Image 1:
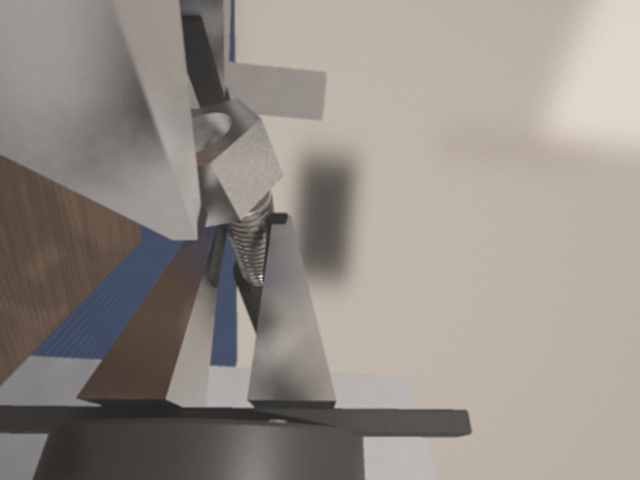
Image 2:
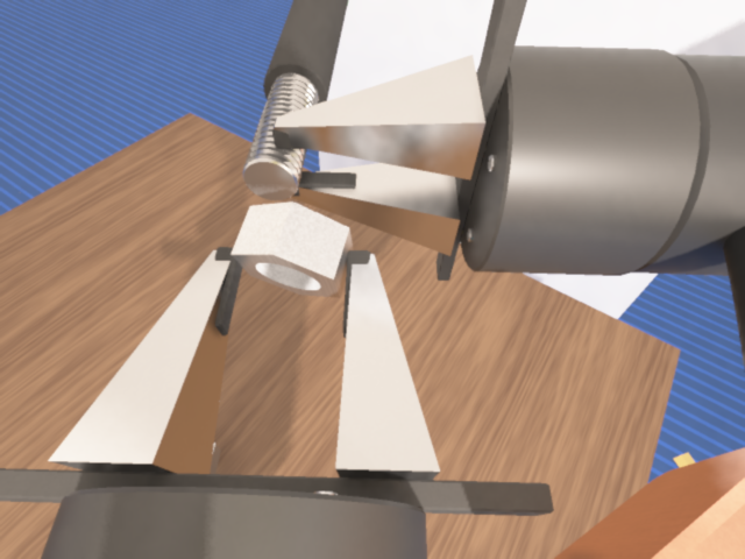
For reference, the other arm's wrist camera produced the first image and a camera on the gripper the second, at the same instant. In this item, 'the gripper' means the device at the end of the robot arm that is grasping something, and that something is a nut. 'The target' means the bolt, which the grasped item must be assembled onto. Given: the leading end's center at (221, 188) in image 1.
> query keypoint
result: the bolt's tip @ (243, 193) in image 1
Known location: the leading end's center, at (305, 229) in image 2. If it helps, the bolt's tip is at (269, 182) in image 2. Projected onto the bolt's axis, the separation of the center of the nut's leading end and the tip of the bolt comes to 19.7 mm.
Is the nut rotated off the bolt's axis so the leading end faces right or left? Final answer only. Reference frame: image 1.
right

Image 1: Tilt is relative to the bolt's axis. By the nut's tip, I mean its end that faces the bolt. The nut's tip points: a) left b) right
b

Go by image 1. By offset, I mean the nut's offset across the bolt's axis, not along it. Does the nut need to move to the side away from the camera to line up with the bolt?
Yes

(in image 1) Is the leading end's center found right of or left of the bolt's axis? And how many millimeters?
left, 6.2 mm

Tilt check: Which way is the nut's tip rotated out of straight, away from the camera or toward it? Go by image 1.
The tip is rotated 16° toward the camera.

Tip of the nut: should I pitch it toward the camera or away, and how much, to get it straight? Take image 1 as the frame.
Away, 16°
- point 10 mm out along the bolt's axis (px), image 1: (238, 173)
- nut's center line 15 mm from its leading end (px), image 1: (195, 141)
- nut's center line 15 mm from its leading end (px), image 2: (290, 271)
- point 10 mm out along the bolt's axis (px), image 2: (263, 202)
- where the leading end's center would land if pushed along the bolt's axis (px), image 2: (313, 186)
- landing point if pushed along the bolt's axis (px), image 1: (234, 229)
